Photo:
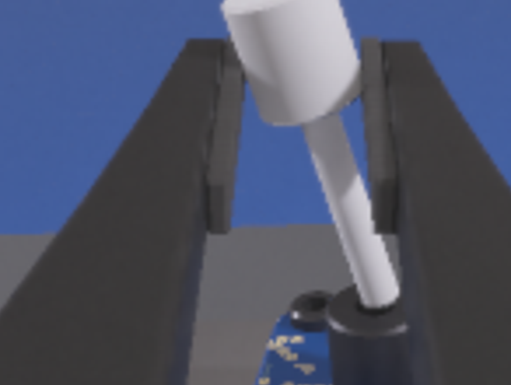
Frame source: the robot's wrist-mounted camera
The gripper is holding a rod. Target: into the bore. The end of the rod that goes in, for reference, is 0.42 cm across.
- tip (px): (382, 300)
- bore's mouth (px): (375, 304)
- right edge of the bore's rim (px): (396, 303)
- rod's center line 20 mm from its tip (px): (326, 137)
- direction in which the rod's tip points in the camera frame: [0.31, 0.92, 0.23]
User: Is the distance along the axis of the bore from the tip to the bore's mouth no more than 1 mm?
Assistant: yes
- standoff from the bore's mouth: 0.000 m
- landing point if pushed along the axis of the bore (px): (382, 304)
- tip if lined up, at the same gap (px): (375, 301)
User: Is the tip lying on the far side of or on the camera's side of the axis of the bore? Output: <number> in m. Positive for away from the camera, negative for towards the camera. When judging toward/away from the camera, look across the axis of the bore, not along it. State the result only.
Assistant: 0.000
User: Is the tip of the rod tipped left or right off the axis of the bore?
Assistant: right
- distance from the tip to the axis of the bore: 0.001 m
